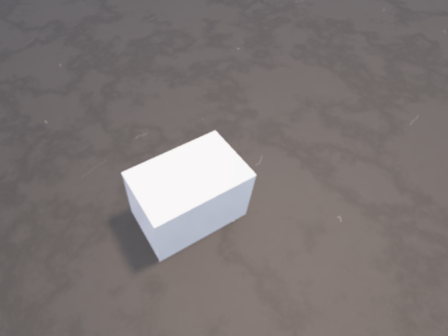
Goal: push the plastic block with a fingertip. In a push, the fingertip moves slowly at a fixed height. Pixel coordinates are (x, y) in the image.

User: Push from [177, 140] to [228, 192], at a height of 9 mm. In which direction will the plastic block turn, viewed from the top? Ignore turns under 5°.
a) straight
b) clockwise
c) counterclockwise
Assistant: b
